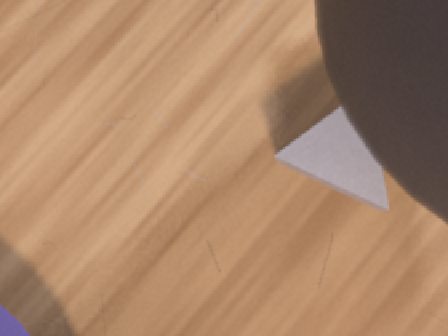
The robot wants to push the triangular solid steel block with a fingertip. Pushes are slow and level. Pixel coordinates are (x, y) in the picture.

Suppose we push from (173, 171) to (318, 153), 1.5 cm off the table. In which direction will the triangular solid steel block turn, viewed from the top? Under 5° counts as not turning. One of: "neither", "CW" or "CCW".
neither

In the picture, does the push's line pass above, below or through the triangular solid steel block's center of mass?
Through it

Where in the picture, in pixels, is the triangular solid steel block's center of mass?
(340, 153)

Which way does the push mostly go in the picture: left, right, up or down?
right
